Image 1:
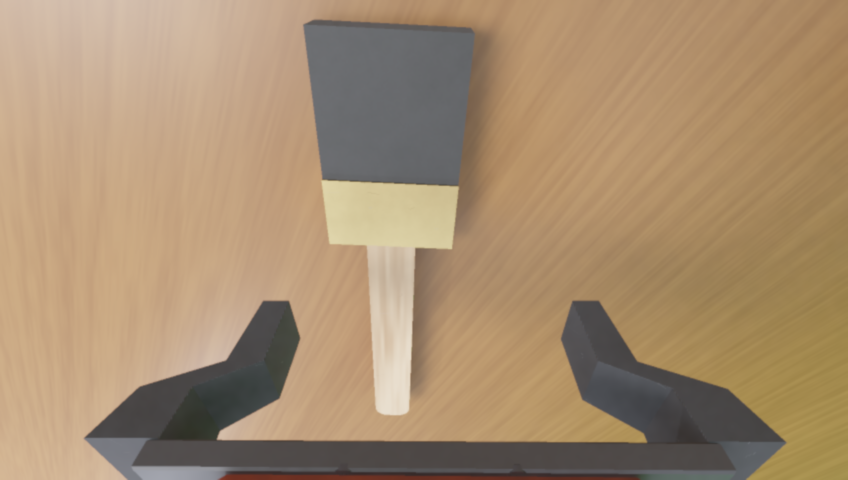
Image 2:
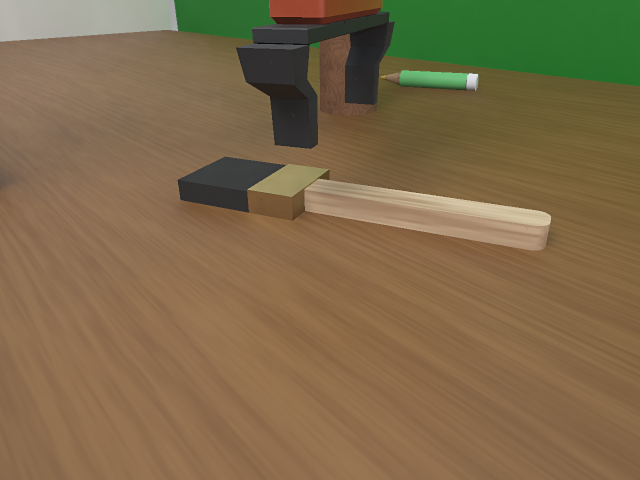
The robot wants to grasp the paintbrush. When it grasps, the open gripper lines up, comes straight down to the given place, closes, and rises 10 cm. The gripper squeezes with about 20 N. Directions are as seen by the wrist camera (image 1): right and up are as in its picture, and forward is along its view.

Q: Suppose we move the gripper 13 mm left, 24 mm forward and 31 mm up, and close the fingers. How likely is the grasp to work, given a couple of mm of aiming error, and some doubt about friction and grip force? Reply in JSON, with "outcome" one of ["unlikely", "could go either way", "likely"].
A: {"outcome": "likely"}

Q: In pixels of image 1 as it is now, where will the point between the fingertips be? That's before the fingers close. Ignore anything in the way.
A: (394, 225)
